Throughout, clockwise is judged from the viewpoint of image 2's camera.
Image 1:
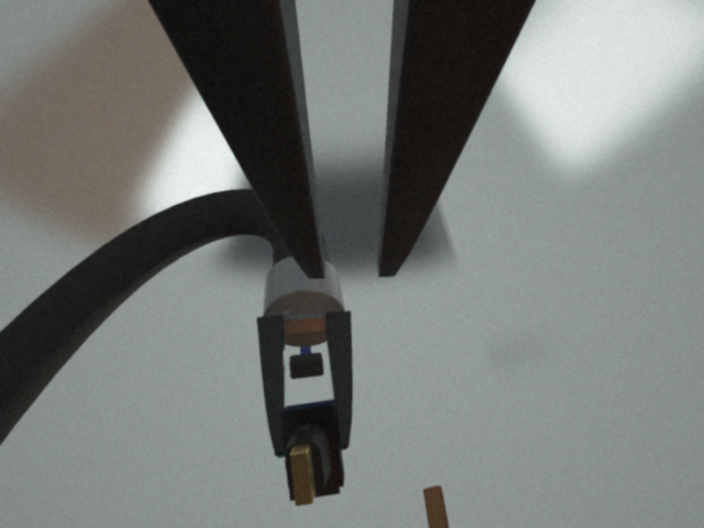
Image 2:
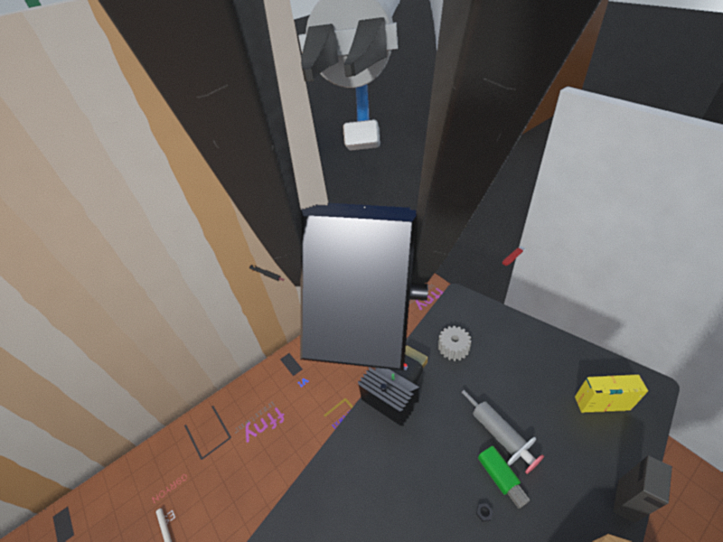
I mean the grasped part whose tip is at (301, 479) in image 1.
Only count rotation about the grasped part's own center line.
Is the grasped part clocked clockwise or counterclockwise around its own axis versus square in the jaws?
Clockwise
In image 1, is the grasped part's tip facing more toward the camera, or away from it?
Toward
